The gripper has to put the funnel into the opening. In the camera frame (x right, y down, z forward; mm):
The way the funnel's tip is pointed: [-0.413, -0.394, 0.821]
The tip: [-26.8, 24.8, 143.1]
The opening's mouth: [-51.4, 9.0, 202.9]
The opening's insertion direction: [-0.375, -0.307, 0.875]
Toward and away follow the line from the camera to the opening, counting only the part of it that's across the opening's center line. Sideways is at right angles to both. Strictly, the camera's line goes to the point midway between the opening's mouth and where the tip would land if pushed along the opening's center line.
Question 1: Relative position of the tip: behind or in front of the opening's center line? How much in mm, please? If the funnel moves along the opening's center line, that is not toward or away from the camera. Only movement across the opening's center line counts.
in front, 4.8 mm
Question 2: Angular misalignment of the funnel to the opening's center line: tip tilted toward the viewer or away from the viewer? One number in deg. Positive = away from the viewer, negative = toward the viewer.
-6
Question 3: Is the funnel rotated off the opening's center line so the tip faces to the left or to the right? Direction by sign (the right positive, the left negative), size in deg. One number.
-1
